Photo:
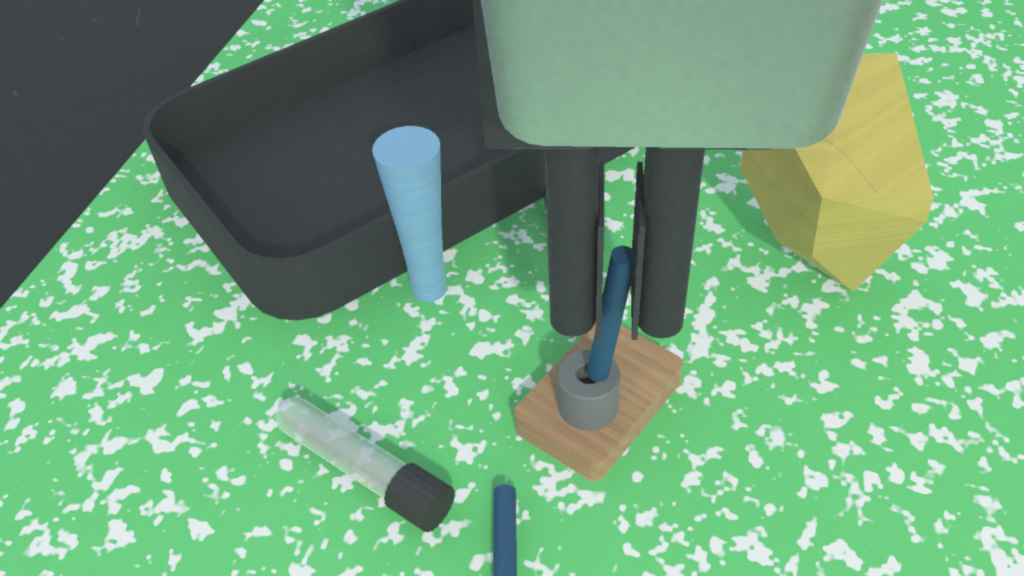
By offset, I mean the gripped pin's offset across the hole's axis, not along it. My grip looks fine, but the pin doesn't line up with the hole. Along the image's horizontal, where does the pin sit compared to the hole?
To the right of it.

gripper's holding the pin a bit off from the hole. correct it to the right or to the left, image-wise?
to the left

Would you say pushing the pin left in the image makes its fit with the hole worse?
No

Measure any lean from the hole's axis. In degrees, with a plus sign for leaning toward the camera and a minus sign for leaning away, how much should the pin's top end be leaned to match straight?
-3°

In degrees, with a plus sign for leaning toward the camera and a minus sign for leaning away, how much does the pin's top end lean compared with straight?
+3°

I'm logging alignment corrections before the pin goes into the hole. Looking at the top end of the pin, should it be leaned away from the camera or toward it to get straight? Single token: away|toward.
away

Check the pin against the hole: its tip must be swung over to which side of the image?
Right

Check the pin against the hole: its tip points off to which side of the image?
Left
